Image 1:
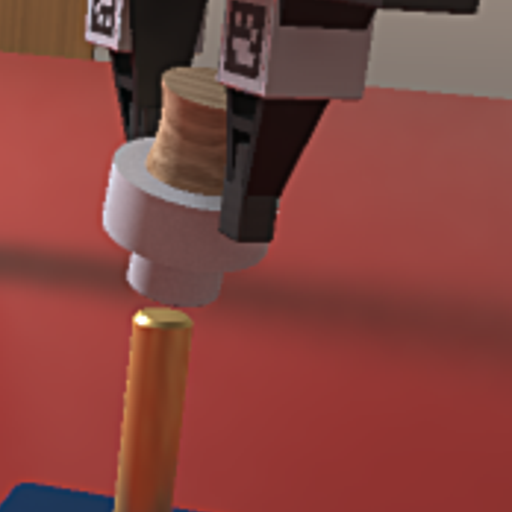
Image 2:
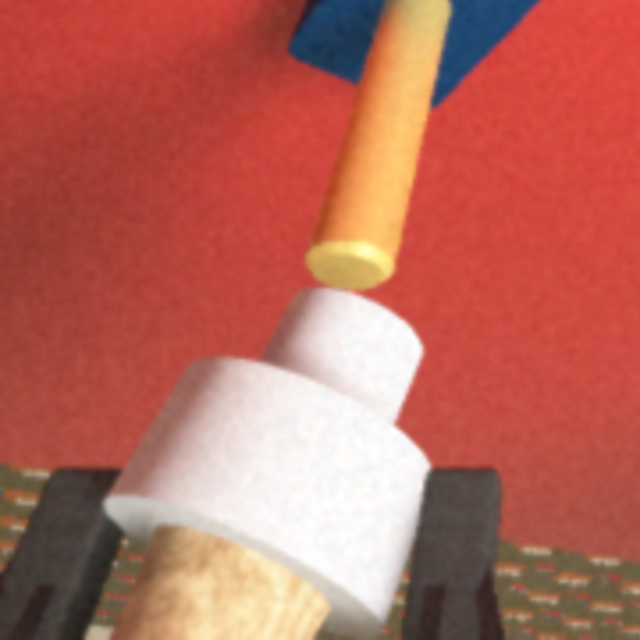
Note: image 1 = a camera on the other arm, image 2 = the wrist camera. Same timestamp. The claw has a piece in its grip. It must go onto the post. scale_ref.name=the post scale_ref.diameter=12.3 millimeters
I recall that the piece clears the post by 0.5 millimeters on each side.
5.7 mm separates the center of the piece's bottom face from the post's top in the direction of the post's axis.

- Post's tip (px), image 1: (164,315)
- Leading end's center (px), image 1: (173,284)
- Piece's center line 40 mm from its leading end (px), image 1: (214,101)
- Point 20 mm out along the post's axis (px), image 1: (174,219)
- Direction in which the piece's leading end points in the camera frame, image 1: [-0.16, 0.83, 0.53]
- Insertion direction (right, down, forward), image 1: [-0.08, 0.94, 0.32]
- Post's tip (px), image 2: (347,272)
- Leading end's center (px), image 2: (357,325)
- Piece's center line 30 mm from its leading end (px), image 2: (213,628)
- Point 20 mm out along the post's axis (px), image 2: (301,448)
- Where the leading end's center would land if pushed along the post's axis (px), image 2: (368,281)
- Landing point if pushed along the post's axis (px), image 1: (170,311)
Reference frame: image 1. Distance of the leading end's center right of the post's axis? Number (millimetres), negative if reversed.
1.2
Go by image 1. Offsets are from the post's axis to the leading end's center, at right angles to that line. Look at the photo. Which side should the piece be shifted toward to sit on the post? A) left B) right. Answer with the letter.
A
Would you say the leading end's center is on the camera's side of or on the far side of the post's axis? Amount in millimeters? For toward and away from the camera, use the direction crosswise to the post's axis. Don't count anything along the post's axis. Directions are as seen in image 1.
Far side, 3.4 mm
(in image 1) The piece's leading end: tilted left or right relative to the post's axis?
Left
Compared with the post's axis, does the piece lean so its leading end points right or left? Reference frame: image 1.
Left
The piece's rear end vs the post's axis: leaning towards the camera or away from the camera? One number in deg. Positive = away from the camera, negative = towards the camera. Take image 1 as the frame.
-13
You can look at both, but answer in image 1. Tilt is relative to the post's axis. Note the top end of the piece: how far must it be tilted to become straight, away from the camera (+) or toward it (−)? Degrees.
13°
